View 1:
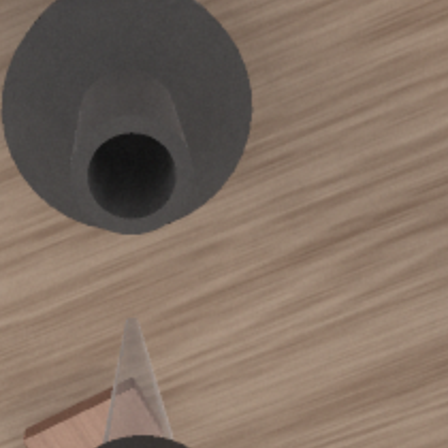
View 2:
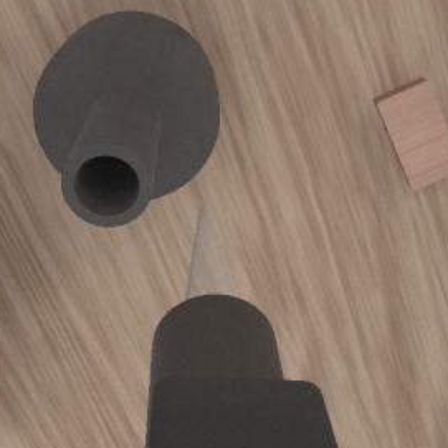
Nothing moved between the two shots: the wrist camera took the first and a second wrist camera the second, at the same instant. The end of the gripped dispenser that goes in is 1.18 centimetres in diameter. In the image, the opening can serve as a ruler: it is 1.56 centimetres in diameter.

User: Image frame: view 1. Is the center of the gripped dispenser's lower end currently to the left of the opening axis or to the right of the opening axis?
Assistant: left

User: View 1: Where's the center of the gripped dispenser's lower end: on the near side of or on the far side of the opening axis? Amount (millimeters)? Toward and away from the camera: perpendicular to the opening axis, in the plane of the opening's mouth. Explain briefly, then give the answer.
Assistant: View 1: tip at (132, 323), opening at (131, 176)
View 2: tip at (204, 210), opening at (106, 186)
Let g be the gap along the axis, d the offset away from view 1's camera, and s the offset to the right in view 1
s ≈ -1.5 mm
In view 1 it looks 25.1 mm out along the axis: 0.27 g + 0.96 d + 0.02 s = 25.1
In view 2 it looks -0.6 mm out along the axis: 0.41 g - 0.28 d - 0.87 s = -0.6
Solving: g = 11.1 mm, d = 23.1 mm
Final answer: far side, 23.1 mm
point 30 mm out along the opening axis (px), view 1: (136, 233)
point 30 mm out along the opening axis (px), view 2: (89, 246)
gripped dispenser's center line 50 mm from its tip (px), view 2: (214, 349)
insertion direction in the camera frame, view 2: [0.00, -0.34, 0.94]
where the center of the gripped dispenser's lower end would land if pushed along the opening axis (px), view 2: (203, 190)
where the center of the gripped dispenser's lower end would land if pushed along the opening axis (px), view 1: (130, 297)

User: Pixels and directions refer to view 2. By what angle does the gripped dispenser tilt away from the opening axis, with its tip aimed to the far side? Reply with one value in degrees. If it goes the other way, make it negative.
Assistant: 0

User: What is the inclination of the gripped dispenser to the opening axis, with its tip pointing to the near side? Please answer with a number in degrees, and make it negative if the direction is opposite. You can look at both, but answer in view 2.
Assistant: 0
